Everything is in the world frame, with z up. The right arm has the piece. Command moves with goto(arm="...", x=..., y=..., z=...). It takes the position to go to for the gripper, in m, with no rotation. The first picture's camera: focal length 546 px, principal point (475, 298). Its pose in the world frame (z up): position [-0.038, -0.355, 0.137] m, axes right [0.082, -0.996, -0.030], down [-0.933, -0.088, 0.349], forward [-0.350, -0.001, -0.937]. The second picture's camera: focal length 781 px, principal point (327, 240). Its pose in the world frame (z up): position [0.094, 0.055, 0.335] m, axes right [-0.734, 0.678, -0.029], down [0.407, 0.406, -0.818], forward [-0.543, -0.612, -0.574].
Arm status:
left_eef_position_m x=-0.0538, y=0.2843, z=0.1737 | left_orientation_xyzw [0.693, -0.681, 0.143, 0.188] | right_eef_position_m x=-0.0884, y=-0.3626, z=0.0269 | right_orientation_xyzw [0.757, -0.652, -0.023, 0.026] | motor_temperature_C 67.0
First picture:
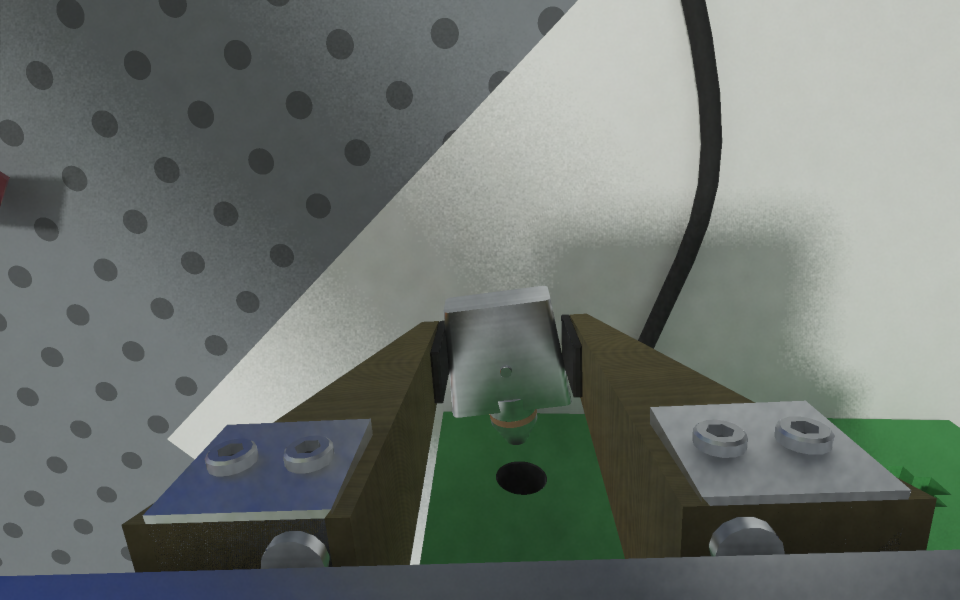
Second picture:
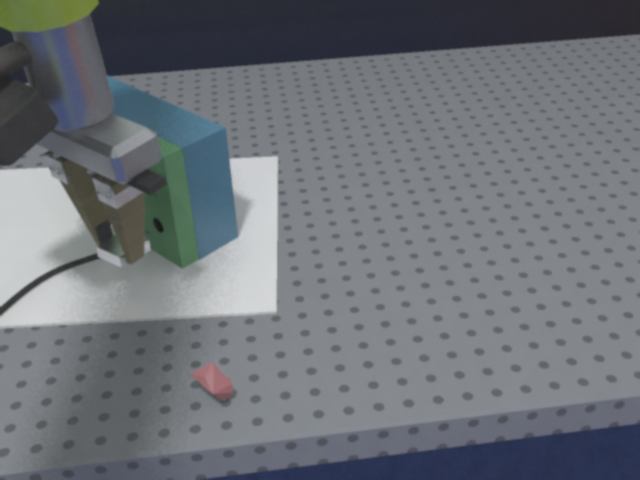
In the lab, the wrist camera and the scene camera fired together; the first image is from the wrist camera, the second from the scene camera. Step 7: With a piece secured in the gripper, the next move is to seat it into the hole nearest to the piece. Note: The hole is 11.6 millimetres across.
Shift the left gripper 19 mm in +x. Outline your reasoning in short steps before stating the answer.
Now at x=-0.0538, y=0.2843, z=0.1737
Move by x=0.0190, y=0.0000, z=0.0000
x: -0.0538 + 0.0190 = -0.0348
y: 0.2843 + 0.0000 = 0.2843
z: 0.1737 + 0.0000 = 0.1737
Answer: goto(arm="left", x=-0.0348, y=0.2843, z=0.1737)
